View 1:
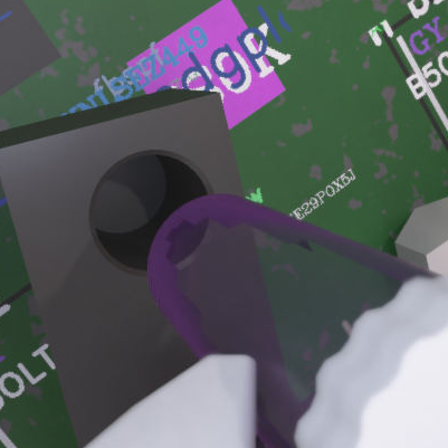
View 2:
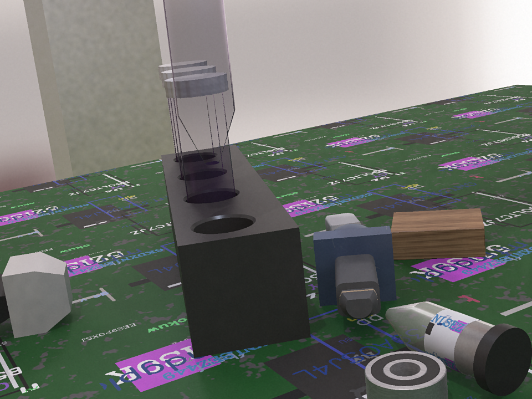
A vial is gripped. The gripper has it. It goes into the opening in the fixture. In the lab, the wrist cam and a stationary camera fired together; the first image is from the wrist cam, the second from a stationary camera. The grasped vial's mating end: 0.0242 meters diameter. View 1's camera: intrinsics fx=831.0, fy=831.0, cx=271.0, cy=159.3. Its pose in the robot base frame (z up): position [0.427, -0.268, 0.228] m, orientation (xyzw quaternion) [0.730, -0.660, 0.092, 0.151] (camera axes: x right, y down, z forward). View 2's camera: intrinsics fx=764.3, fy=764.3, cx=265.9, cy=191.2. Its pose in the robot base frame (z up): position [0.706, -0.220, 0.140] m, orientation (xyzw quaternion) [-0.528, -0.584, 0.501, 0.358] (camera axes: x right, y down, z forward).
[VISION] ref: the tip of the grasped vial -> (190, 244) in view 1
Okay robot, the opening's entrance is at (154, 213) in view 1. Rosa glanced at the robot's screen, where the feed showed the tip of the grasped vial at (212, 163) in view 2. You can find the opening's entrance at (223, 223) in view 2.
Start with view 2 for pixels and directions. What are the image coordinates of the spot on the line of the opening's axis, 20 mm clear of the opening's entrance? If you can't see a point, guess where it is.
(217, 178)

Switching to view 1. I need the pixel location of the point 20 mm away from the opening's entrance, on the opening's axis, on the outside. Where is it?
(174, 230)

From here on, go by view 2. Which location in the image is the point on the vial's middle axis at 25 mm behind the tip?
(205, 104)

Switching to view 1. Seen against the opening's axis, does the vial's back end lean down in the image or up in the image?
Up

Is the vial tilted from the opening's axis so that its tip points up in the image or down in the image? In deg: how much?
2° down

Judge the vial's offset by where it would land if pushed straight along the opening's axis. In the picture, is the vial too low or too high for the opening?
It's too low in the picture.

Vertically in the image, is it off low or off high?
Low

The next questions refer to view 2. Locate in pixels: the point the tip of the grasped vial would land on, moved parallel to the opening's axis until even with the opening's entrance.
(220, 222)

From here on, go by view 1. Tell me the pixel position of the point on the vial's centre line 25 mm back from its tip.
(224, 269)

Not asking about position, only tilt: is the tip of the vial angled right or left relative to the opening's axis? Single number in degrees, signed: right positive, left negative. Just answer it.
1

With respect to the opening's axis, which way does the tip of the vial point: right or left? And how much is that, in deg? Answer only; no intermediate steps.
1° right

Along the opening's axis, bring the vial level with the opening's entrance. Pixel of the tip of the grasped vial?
(161, 220)

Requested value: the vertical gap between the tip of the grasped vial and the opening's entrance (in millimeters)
26.6

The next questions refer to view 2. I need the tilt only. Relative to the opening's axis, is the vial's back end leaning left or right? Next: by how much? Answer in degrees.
1° right
